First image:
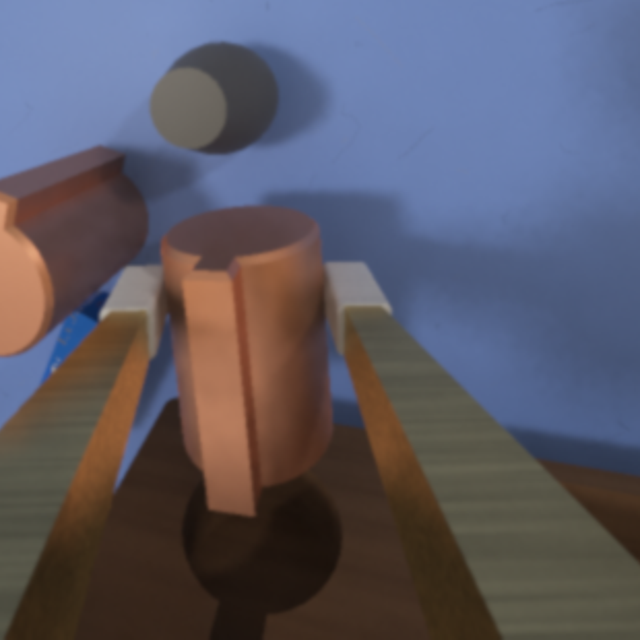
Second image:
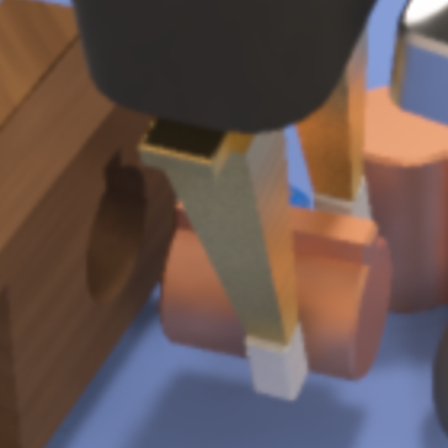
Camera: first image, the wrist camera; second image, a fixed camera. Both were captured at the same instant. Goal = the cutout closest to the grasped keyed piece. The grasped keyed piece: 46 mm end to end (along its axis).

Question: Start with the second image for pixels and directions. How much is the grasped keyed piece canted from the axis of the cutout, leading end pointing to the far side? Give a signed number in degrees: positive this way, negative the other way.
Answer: -4
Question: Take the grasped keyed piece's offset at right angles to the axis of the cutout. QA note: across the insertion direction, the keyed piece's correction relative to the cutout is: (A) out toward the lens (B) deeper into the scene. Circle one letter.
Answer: A
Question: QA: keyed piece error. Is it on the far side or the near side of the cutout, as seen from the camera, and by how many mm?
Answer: Far side, 7.4 mm
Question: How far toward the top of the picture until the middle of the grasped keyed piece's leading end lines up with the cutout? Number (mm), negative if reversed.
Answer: +4.9
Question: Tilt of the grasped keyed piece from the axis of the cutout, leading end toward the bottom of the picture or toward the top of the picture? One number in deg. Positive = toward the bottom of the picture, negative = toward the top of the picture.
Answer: +3
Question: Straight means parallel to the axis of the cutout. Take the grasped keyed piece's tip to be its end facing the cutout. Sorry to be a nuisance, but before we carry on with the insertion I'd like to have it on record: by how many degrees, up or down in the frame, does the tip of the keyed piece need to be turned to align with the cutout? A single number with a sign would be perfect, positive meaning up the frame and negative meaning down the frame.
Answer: +3°
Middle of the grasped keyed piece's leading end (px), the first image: x=258, y=425
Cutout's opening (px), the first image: x=261, y=520
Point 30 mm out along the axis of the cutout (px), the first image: x=260, y=394
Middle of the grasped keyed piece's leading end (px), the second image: x=181, y=271
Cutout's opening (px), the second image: x=116, y=234
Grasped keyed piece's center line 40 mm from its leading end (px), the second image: x=346, y=304
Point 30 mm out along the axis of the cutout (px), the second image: x=235, y=263
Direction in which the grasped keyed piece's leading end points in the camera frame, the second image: [-0.93, -0.13, 0.34]
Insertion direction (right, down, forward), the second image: [-0.90, -0.16, 0.41]
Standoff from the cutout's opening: 14.9 mm
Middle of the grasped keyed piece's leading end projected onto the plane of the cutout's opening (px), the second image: x=123, y=257
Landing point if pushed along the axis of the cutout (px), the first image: x=259, y=482
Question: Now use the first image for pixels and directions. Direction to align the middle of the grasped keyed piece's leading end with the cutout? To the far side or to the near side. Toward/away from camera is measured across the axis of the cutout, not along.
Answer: Near side
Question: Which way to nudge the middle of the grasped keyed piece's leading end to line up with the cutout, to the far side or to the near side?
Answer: Near side
